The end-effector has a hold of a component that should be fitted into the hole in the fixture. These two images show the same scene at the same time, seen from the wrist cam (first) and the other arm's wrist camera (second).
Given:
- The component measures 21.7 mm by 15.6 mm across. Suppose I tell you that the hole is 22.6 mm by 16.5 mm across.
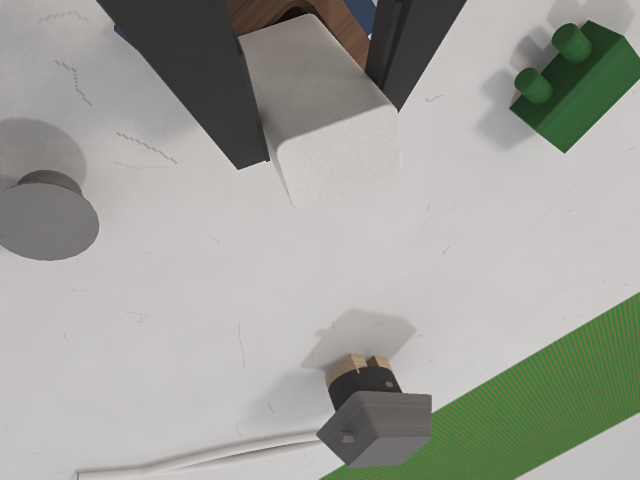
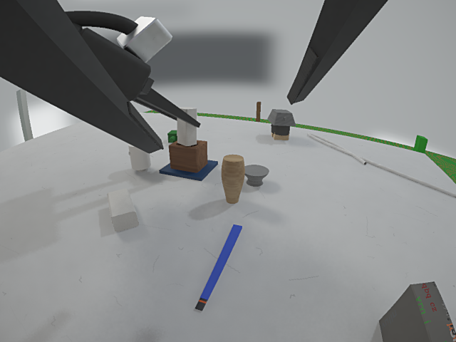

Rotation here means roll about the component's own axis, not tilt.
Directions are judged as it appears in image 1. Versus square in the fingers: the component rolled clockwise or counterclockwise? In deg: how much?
0 degrees
